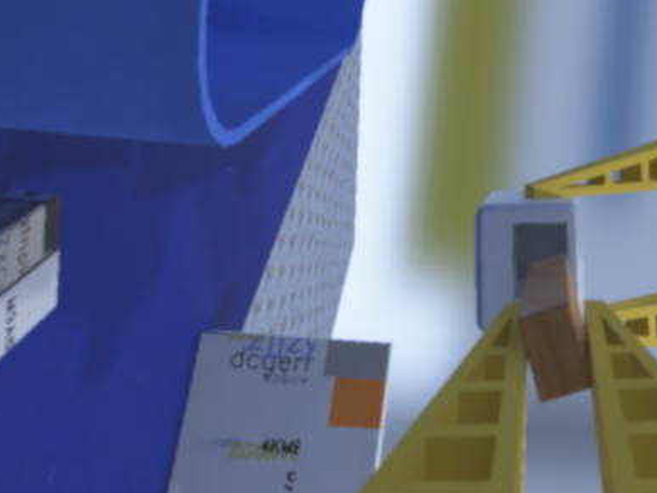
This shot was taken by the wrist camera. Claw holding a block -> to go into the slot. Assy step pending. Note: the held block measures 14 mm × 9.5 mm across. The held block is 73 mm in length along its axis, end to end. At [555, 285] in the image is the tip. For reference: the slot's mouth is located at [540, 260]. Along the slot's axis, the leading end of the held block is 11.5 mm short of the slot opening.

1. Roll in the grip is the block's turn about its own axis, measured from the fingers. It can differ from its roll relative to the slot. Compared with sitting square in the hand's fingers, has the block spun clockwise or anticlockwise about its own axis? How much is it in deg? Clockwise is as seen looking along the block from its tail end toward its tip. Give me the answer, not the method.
Anticlockwise, 15°
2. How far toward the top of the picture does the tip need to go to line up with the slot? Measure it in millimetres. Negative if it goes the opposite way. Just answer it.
4.3
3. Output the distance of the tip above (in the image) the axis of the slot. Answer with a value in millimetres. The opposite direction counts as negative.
-4.3
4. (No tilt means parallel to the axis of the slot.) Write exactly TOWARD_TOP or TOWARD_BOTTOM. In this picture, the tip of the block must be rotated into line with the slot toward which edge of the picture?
TOWARD_TOP
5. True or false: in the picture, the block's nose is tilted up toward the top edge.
False
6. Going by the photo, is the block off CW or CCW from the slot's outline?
It's off 15° CCW.
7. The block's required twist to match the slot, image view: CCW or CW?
CW
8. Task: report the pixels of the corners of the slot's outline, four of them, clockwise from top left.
[510, 223], [567, 222], [569, 298], [512, 299]
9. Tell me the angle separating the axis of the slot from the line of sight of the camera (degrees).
10°
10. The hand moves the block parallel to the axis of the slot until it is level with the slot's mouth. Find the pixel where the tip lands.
[554, 276]
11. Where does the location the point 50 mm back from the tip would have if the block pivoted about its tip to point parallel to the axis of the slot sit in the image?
[557, 338]
